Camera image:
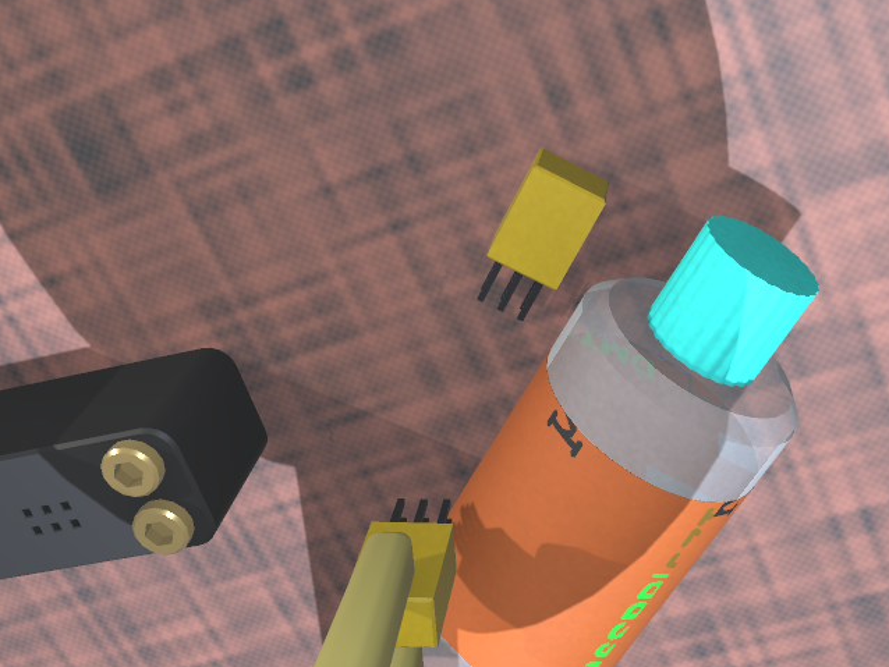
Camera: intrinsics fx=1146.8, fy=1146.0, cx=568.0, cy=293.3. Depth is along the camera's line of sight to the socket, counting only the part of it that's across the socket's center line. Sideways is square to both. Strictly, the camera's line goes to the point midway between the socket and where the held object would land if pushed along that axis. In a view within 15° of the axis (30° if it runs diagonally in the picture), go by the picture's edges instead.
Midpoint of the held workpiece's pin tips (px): [425, 511]
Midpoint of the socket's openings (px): [50, 518]
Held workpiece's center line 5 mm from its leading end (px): [416, 539]
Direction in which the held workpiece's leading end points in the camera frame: [0.07, -0.42, 0.90]
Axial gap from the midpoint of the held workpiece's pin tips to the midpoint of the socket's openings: 0.3 mm
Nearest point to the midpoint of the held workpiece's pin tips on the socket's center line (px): [49, 520]
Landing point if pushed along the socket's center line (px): [425, 509]

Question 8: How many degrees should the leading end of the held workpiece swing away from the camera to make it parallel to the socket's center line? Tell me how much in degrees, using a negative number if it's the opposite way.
-2

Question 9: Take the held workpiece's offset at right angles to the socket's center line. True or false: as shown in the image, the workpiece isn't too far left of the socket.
True

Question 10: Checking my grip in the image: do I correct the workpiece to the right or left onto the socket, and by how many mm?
Left, 35.9 mm

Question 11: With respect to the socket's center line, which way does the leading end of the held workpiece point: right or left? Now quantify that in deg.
0°

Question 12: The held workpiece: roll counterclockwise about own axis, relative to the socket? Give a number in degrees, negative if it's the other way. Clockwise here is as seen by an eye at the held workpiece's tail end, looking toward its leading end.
-14

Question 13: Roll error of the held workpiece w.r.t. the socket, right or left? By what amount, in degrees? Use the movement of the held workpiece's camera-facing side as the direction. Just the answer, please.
14° right

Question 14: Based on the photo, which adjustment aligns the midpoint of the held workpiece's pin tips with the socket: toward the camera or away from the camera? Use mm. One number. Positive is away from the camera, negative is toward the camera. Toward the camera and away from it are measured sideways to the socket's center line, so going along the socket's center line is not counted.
26.3

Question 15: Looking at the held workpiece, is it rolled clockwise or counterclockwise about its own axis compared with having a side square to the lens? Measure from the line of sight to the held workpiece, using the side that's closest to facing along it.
Counterclockwise
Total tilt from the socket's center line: 2°
